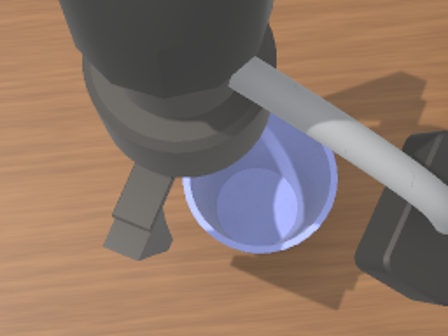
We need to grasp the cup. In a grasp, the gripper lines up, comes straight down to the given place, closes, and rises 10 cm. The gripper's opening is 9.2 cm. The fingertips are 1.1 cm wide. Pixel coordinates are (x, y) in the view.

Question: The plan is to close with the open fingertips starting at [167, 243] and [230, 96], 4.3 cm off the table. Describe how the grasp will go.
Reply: It slips out as the fingers close.
